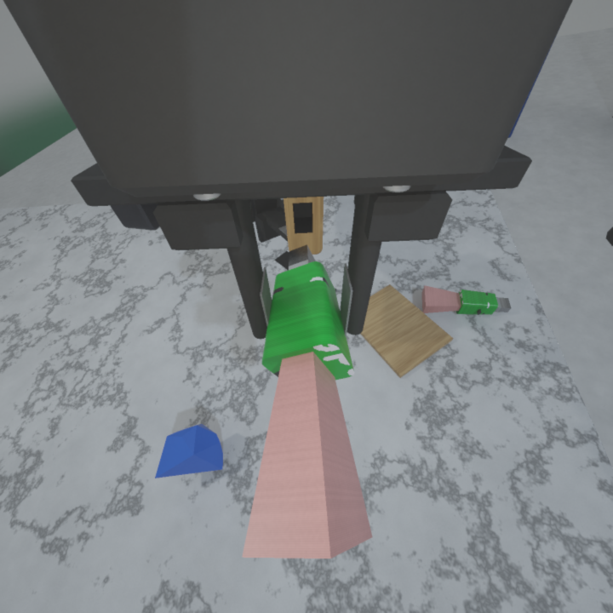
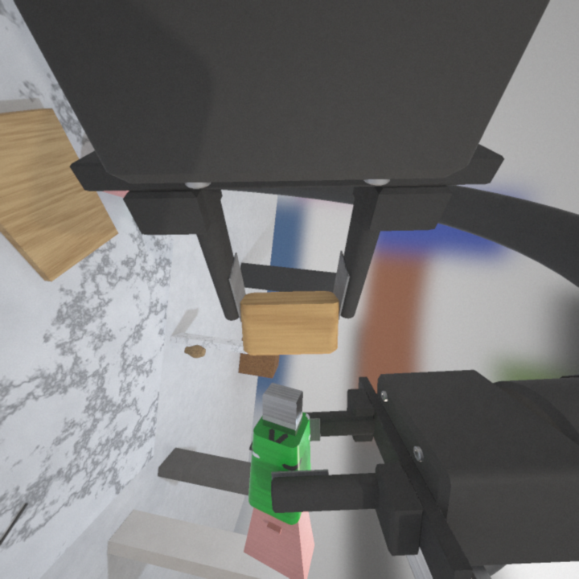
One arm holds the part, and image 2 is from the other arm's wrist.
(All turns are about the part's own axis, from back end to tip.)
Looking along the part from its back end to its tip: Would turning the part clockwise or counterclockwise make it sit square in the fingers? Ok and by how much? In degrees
21° clockwise
